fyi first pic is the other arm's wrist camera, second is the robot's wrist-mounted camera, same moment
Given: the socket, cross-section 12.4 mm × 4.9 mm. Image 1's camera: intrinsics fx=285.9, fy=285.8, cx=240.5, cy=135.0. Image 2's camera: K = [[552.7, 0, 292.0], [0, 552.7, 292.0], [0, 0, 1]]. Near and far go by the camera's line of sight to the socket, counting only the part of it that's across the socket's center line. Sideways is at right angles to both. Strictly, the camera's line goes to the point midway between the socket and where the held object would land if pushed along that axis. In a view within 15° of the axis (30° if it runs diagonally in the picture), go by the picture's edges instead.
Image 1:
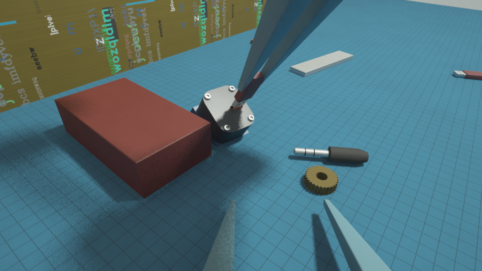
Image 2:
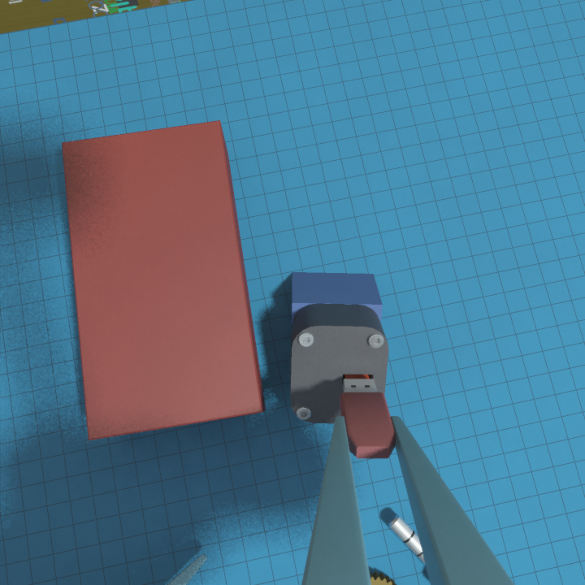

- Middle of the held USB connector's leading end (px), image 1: [237, 104]
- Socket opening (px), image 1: [236, 106]
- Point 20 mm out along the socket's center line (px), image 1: [245, 93]
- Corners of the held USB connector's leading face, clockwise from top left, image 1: [231, 104], [241, 100], [244, 104], [234, 108]
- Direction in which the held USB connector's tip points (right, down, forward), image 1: [-0.37, 0.45, 0.81]
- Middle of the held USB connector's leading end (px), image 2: [358, 383]
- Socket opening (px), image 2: [357, 379]
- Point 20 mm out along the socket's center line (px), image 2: [363, 407]
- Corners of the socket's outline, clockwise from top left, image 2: [342, 373], [373, 374], [372, 385], [341, 384]
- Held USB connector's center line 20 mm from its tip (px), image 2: [364, 412]
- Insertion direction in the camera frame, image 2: [0.00, -0.37, 0.93]
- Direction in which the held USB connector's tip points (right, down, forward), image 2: [0.00, -0.37, 0.93]
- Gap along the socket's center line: 3 mm
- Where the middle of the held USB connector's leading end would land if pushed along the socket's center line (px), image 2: [357, 379]
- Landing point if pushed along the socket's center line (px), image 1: [236, 106]

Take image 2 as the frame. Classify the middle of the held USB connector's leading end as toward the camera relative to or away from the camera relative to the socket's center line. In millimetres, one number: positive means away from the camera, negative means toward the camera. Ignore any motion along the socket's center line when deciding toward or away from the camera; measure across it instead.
0

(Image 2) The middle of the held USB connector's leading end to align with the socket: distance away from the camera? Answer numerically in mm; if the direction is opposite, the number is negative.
0

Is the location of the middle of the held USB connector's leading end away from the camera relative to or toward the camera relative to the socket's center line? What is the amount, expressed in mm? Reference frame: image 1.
0 mm
